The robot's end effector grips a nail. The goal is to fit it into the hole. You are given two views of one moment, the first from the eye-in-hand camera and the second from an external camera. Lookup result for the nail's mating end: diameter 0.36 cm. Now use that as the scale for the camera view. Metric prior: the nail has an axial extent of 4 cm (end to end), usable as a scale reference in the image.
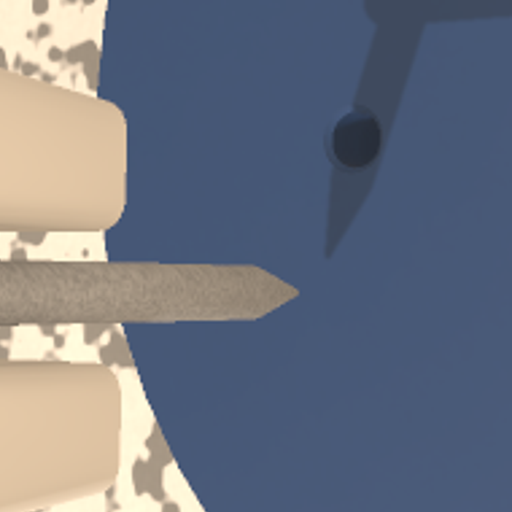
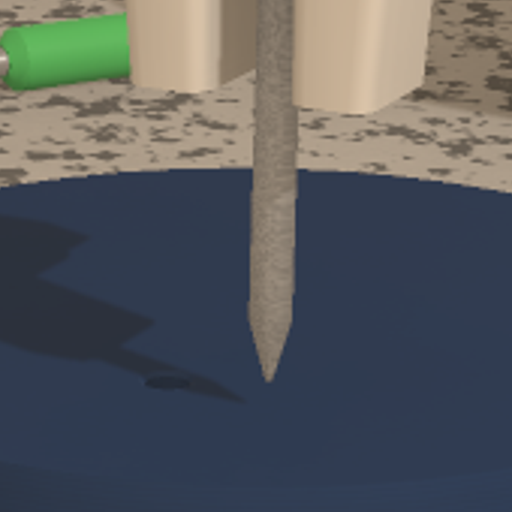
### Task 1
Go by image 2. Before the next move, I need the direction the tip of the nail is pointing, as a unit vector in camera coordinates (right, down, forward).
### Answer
[-0.02, 0.96, 0.28]
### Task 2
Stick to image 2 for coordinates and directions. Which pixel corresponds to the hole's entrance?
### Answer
[167, 379]
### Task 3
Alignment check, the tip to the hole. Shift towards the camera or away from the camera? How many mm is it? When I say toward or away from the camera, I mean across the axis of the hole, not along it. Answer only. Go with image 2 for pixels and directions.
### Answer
away, 7.4 mm
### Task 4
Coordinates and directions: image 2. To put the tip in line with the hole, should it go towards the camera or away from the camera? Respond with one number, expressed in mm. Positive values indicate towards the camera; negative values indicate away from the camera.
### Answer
-7.4
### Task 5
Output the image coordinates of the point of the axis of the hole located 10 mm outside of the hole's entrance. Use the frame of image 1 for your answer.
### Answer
[272, 123]
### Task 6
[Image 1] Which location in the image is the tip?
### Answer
[295, 292]
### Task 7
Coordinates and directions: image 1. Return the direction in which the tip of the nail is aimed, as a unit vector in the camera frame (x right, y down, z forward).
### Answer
[0.47, 0.01, 0.88]
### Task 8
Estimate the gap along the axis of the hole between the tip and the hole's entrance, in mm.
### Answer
2.7 mm
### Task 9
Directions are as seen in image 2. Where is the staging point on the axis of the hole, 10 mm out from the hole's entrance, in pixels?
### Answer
[167, 269]
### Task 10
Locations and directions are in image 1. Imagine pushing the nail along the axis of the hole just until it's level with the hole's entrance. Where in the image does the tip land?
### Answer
[316, 293]
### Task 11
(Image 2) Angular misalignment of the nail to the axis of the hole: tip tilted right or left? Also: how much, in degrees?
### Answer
left, 1 degree
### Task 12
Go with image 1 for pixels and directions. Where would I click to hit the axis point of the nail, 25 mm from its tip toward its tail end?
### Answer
[52, 292]
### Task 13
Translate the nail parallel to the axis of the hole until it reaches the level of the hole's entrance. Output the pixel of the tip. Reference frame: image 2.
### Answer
[268, 410]
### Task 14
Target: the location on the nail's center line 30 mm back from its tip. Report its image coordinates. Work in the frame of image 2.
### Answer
[278, 32]
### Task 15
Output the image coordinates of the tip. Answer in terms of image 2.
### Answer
[268, 380]
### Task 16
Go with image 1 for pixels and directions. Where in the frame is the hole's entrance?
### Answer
[352, 138]
